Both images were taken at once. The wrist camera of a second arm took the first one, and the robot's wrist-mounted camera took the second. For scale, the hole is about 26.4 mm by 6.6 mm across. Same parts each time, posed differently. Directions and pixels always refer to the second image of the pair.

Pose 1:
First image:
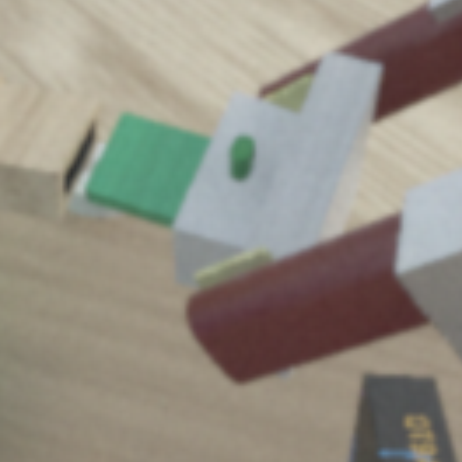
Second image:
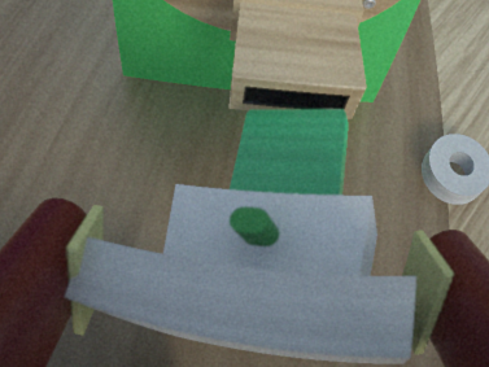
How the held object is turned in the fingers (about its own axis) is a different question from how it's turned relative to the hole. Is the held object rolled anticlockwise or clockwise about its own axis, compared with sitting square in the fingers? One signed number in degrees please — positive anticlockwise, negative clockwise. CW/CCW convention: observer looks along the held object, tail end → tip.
21.0

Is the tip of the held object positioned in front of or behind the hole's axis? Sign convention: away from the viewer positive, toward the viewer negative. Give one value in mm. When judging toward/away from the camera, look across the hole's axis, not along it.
-1.9
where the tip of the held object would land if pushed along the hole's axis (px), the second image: (297, 95)

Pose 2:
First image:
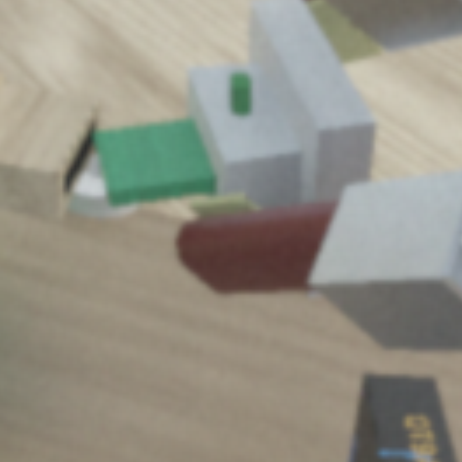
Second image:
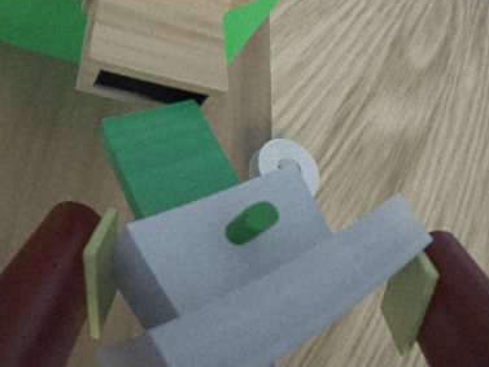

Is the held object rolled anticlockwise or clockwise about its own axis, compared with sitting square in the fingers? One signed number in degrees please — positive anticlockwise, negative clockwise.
-23.3

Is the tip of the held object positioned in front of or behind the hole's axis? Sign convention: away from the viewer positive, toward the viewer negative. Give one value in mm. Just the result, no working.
2.2
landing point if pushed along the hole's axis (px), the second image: (147, 96)

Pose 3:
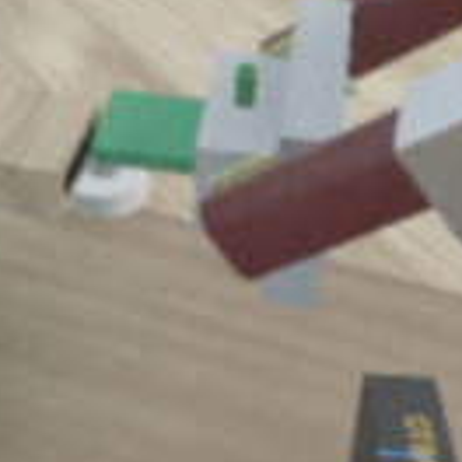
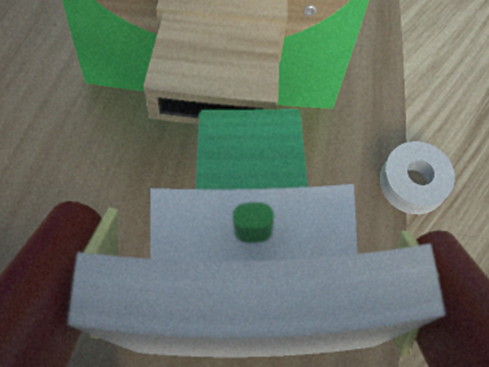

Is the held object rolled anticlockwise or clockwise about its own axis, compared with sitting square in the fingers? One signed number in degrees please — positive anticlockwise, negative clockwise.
5.9

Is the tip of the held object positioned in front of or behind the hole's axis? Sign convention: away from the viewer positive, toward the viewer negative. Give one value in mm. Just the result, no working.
-3.9
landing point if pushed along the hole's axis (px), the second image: (250, 107)

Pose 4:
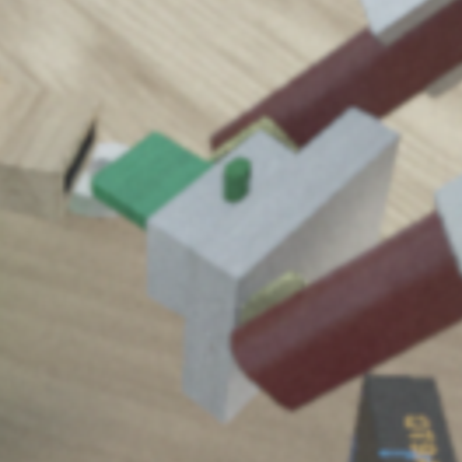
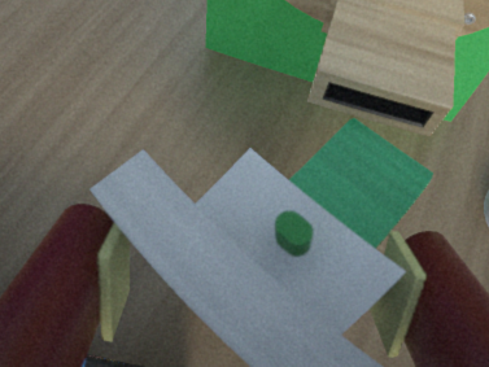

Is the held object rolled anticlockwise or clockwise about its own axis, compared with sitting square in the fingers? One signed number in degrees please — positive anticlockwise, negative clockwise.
11.8

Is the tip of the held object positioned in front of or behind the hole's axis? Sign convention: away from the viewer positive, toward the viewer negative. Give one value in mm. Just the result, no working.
4.8
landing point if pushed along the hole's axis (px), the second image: (396, 119)

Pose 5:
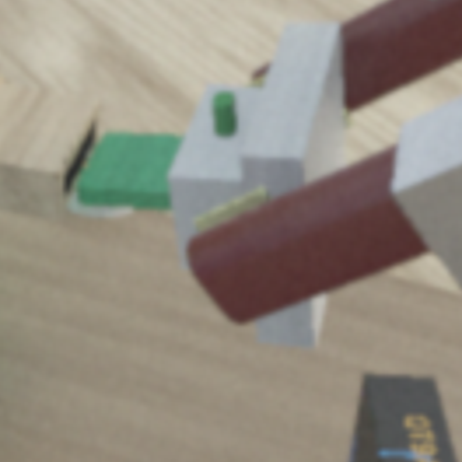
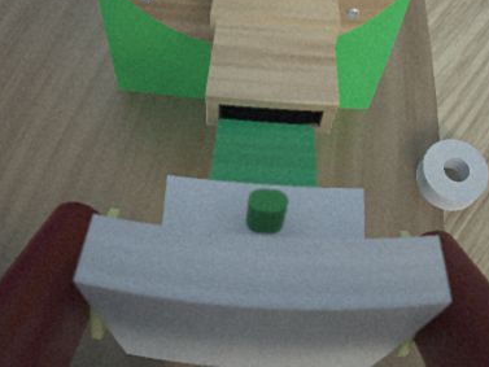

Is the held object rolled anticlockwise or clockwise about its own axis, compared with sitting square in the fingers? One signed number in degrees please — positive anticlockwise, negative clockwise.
2.8

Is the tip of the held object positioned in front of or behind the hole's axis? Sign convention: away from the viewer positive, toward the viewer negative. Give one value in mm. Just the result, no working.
1.6
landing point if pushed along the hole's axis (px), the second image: (266, 119)
